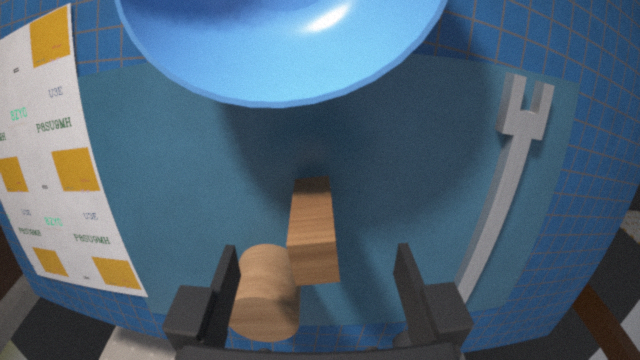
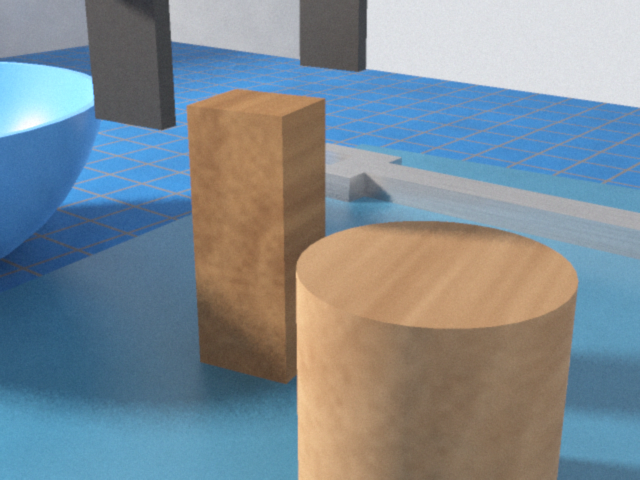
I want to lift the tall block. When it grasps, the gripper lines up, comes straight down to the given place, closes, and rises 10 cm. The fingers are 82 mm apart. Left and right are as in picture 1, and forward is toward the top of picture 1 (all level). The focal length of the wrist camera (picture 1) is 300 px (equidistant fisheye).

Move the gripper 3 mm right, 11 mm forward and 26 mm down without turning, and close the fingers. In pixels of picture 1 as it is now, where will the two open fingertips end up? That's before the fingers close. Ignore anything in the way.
[250, 216] and [393, 214]

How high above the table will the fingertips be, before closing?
54 mm

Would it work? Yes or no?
Yes

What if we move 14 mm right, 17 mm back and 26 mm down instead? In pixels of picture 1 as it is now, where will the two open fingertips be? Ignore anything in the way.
[272, 254] and [404, 251]

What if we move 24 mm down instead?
[246, 233] and [386, 232]

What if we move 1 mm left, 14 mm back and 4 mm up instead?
[238, 285] and [390, 283]

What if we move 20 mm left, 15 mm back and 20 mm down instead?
[217, 257] and [351, 258]

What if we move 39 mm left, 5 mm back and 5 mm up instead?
[171, 269] and [320, 275]

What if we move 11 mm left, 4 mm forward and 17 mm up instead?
[208, 276] and [382, 276]
